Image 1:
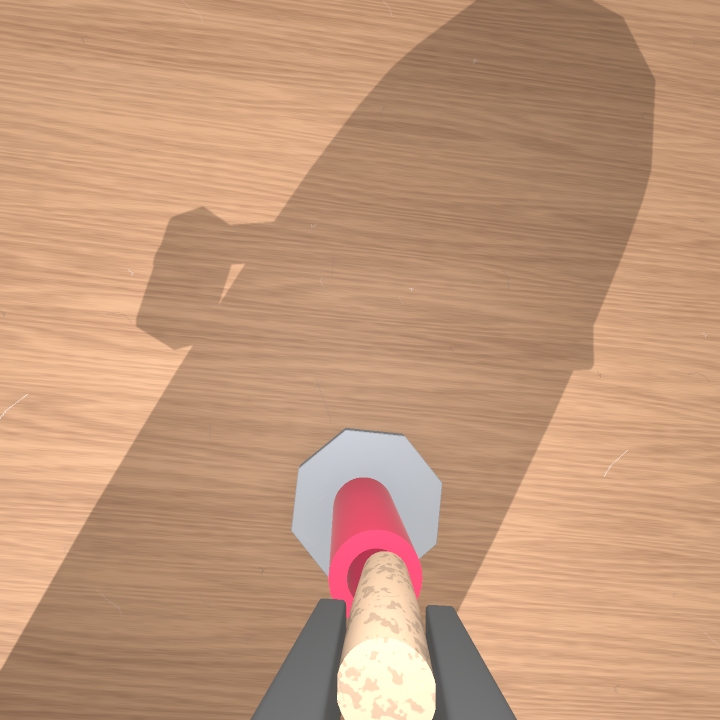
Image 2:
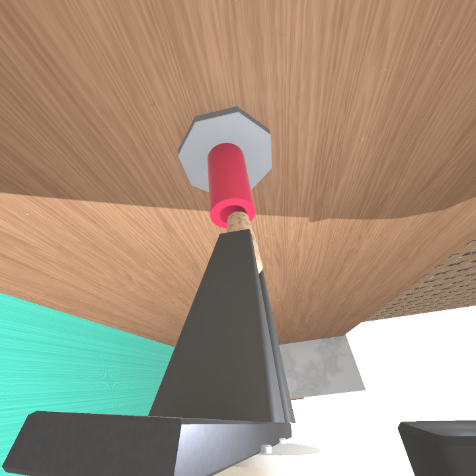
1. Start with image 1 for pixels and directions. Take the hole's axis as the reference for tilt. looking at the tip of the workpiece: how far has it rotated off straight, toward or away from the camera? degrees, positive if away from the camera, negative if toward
+3°
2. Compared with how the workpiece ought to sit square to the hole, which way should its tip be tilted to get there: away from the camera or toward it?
Toward it
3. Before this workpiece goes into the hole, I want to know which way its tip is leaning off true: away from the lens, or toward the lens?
Away from the lens
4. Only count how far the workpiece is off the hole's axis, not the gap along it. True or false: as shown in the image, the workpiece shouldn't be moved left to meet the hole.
False
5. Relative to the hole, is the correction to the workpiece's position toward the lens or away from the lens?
Away from the lens
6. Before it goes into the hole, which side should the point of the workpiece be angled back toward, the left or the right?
It should be angled back toward the left.
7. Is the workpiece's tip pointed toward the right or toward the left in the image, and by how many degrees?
Toward the right, 7°
